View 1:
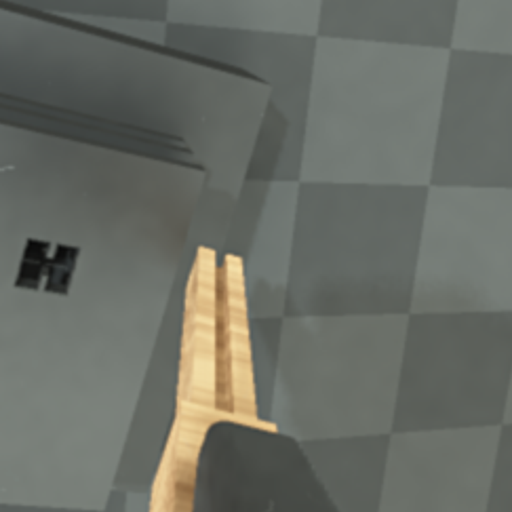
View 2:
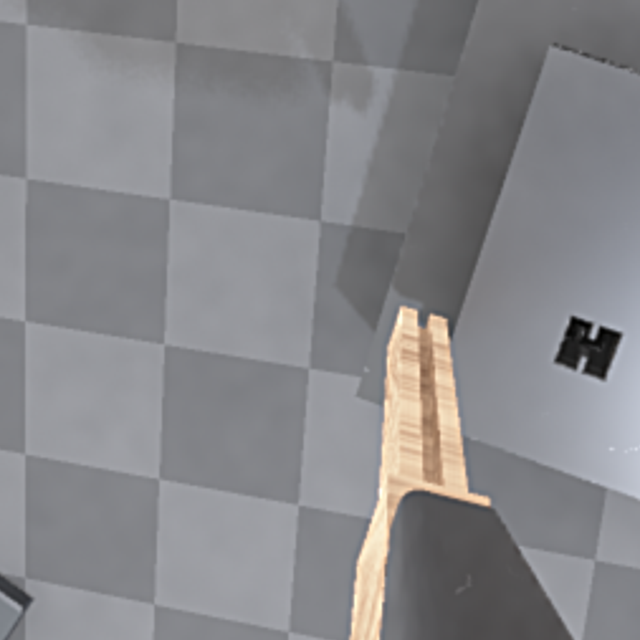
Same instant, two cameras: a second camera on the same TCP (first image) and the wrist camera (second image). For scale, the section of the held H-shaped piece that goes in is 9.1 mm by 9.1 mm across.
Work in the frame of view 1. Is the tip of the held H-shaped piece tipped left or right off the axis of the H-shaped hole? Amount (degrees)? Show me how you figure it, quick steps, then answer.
Tip at [214, 271]
30 mm back along its center line: [214, 341]
If it were straight, that would be at [248, 341]
The difference has a component of 33.9 px left
At about 5.82 px/mm, that's 33.9 / 5.82 = 5.8 mm
Its tail end leans asin(5.8 / 30) = 11° that way, so its tip points right
Final answer: Right, 11°
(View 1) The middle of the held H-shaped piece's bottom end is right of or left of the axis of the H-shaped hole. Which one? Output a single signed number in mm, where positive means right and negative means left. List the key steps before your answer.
Tip at [214, 271], H-shaped hole at [47, 267]
Gap along the axis ≈ 3.9 mm
Pushed straight in, it lands at [210, 264]
Its miss has a component of 159.7 px right
Scale that way ≈ 4.86 px/mm
Offset = 159.7 / 4.86 = 32.9 mm
Final answer: +32.9
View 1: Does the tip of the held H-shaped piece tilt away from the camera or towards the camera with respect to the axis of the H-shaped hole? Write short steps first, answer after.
If it were straight, the held H-shaped piece would be seen about 26° from end-on
It's seen about 23° from end-on
Its tail end leans 26 - 23 = 3° towards the camera, so its tip points away from the camera
Final answer: Away
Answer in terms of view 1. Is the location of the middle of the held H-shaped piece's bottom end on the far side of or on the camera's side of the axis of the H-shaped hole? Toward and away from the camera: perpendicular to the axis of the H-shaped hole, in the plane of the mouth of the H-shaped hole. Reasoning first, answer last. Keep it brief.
View 1: tip at [214, 271], H-shaped hole at [47, 267]
View 2: tip at [416, 332], H-shaped hole at [588, 348]
Let g be the gap along the axis, d the offset away from view 1's camera, and s the offset to the right in view 1
s ≈ 32.8 mm
In view 1 it looks 1.1 mm out along the axis: 0.39 g + 0.89 d - 0.25 s = 1.1
In view 2 it looks -4.4 mm out along the axis: 0.4 g - 0.91 d + 0.06 s = -4.4
Solving: g = 3.9 mm, d = 8.7 mm
Final answer: Far side
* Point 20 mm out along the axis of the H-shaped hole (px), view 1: [45, 312]
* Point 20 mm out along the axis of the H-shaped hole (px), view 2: [591, 395]
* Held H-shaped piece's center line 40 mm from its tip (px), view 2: [420, 442]
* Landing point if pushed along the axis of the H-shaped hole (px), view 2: [420, 325]
